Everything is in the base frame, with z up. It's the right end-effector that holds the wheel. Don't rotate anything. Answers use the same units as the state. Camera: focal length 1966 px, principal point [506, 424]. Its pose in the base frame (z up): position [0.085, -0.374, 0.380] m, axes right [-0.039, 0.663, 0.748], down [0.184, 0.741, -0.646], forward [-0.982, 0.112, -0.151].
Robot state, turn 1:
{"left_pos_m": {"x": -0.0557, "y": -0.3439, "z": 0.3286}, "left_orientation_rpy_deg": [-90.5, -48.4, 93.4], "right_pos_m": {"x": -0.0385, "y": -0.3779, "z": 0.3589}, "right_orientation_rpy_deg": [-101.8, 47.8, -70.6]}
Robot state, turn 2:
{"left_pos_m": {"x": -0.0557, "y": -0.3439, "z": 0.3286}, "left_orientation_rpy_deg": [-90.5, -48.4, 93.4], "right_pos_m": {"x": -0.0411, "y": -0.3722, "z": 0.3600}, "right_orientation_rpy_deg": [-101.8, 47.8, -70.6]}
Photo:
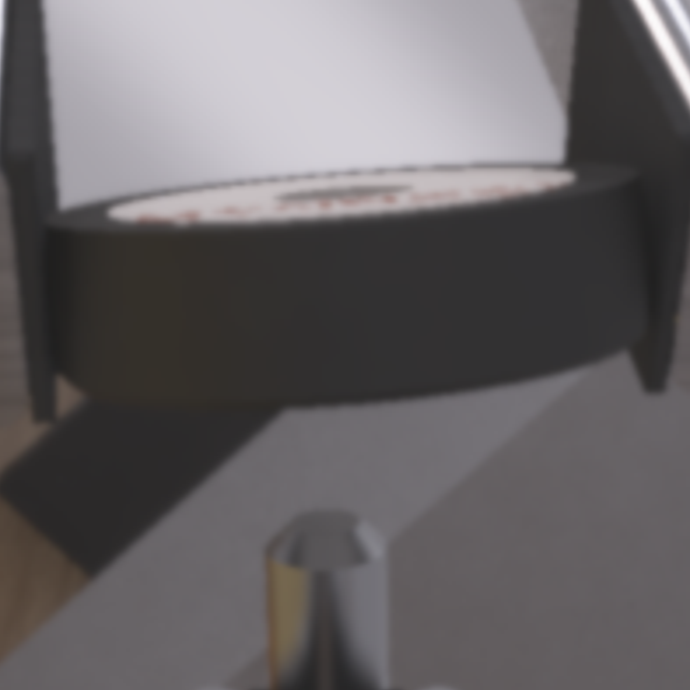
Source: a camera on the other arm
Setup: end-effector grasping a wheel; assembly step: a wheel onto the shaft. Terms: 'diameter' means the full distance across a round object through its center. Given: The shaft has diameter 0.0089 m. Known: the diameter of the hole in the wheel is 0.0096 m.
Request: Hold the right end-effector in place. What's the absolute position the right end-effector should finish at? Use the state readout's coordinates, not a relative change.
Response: {"x": -0.0411, "y": -0.3722, "z": 0.3600}
